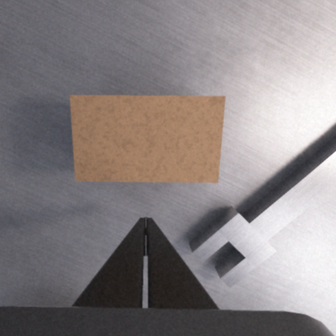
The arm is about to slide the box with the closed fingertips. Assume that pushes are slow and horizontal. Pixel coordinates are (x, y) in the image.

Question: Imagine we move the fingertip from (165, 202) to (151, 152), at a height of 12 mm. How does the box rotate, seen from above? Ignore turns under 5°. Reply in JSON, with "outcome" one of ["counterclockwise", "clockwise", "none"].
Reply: {"outcome": "none"}

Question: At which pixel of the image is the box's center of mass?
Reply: (146, 138)

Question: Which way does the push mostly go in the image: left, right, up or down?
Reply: up
